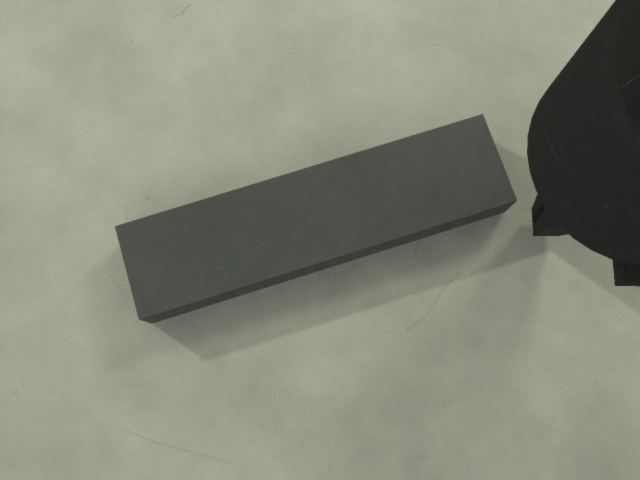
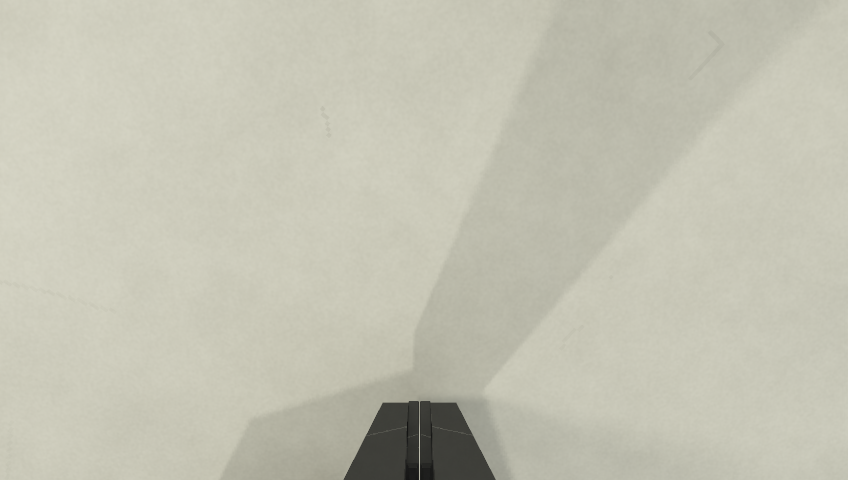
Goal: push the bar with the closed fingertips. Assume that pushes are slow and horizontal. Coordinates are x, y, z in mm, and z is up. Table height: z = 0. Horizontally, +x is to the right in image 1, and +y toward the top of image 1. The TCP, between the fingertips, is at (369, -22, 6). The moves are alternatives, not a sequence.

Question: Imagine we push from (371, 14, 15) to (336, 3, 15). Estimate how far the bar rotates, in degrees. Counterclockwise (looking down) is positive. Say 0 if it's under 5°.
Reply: 0

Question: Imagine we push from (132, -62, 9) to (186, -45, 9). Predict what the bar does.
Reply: It slides along with almost no turn.

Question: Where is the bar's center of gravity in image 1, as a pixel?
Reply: (316, 219)

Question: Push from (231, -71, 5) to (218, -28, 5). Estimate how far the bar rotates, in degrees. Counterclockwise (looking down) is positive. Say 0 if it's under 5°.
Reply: -22

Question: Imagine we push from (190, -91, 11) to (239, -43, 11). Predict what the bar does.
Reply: It slides, and turns clockwise by about 10° (seen from above).

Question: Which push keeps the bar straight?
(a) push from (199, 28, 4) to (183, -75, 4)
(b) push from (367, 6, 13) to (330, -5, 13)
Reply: (b)

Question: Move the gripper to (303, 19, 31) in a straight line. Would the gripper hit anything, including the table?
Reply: Yes

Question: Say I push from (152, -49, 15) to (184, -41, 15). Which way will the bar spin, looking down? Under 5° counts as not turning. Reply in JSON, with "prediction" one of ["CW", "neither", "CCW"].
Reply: {"prediction": "neither"}

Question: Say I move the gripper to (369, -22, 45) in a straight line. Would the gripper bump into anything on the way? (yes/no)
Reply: no

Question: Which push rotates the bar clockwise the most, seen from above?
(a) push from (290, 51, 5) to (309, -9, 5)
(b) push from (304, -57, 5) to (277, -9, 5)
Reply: (a)
